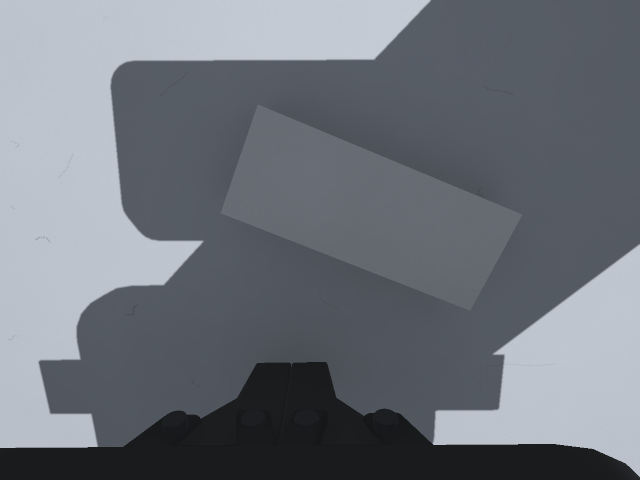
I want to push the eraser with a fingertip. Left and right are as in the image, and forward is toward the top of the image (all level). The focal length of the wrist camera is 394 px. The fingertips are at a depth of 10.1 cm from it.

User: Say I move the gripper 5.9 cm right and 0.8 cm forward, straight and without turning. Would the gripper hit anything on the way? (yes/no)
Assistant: no
